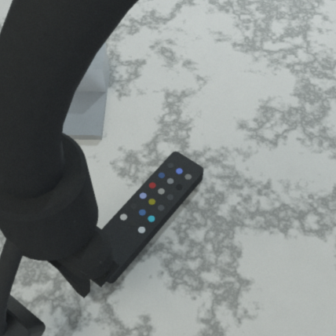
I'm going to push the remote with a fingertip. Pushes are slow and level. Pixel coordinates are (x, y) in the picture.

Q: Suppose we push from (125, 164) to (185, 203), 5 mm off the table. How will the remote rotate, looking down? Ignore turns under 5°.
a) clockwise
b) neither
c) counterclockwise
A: a

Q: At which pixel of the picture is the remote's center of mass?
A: (145, 213)

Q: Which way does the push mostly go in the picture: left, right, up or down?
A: right
